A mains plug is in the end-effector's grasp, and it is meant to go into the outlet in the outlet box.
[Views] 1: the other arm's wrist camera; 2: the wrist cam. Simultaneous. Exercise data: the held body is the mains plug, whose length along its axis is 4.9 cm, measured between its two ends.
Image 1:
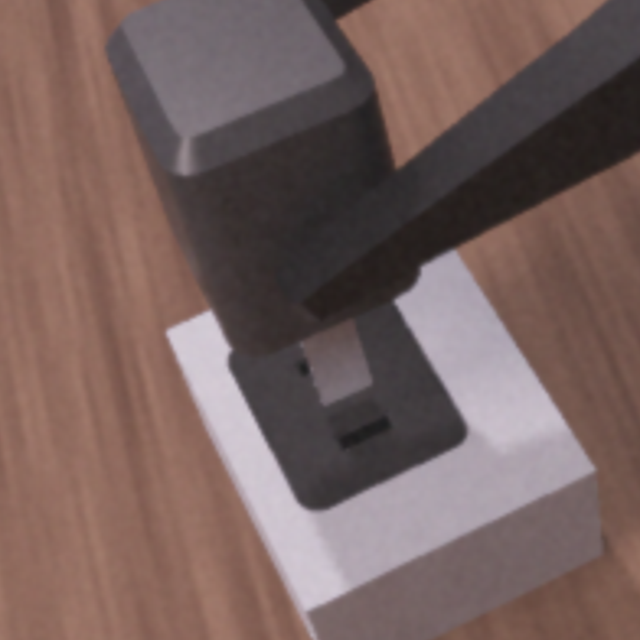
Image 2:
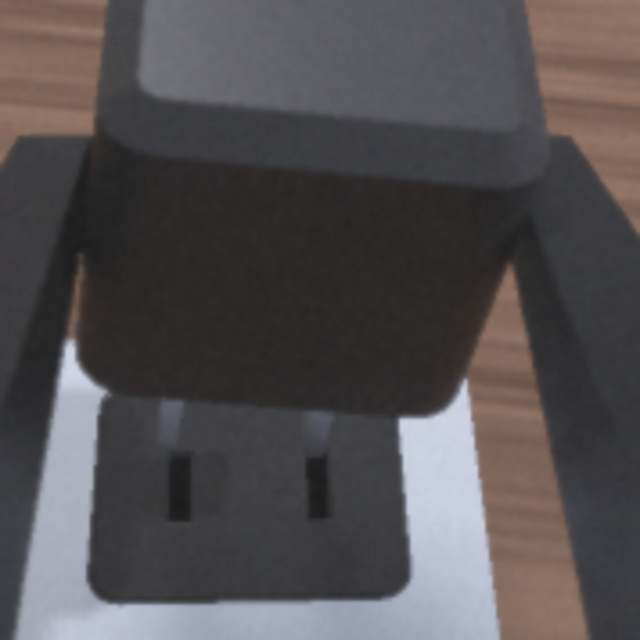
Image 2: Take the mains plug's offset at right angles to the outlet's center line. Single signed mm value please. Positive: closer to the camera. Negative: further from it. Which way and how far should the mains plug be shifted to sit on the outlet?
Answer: 1
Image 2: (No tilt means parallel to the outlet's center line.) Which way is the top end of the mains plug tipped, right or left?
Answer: It's tipped right.
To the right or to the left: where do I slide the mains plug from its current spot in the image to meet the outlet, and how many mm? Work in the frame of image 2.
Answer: To the right, 1 mm
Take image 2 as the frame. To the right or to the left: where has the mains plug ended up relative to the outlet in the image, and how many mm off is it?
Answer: To the left, 1 mm
